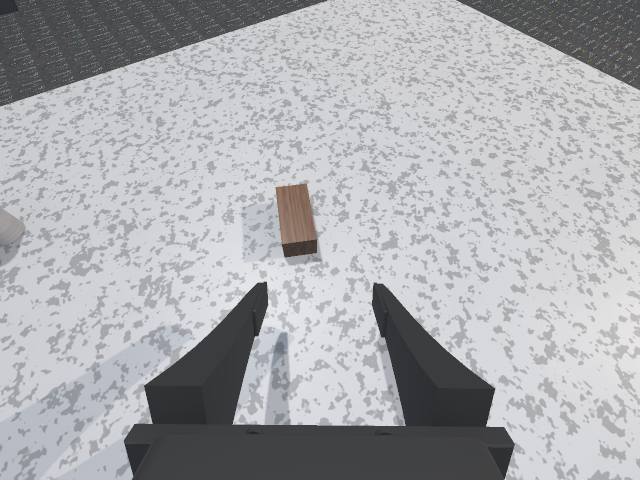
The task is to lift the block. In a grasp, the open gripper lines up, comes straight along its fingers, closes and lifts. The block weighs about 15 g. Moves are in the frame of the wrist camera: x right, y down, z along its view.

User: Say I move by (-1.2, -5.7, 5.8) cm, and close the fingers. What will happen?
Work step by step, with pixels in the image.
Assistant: Open fingertips: (264, 203) and (343, 204)
Their height above the table: 1.9 cm
Way in: clear.
The fingers overlap it by 1.1 cm from their tips.
Width at the pads: 2.5 cm
Once gripped, the pads press on it about 5° from head-on.
Weight: about 15 g
Center of mass: (295, 219)
The pads can hold that.
Answer: It's held firmly, and lifts cleanly.

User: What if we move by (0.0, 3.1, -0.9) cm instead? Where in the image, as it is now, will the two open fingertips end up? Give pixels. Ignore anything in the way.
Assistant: (265, 353) and (375, 354)
